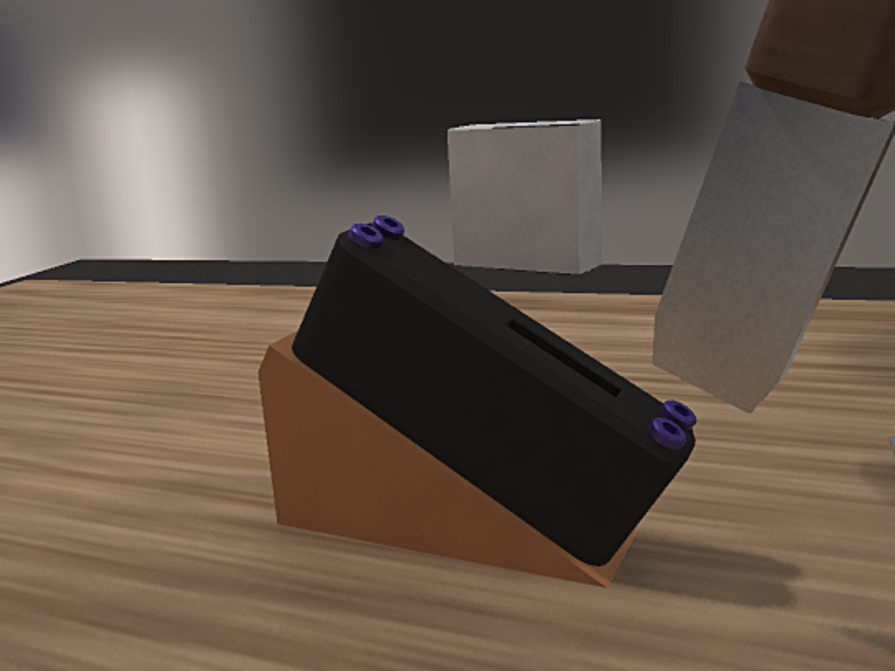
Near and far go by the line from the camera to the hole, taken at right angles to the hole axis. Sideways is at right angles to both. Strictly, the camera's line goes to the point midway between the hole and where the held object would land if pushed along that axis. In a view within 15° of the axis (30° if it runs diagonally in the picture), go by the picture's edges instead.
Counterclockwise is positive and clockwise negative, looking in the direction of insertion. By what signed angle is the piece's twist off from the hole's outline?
-17°
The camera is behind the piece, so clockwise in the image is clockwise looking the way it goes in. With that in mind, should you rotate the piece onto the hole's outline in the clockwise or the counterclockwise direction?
Rotate it in the counterclockwise direction.
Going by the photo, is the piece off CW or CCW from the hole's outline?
It's off 17° CW.
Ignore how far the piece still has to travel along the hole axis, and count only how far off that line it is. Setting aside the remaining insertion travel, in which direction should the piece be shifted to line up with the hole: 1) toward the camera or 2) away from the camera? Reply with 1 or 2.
2
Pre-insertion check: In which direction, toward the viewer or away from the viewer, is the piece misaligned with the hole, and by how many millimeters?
Toward the viewer, 15.8 mm
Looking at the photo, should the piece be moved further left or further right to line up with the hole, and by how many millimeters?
Further left, 22.0 mm
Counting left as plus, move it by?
22.0 mm
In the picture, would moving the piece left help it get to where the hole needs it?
Yes
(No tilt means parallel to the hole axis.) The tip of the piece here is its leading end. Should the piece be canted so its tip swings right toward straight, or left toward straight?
Left
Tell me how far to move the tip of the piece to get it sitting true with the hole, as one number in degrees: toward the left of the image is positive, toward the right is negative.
13°
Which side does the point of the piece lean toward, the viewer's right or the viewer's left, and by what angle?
The viewer's right, 13°
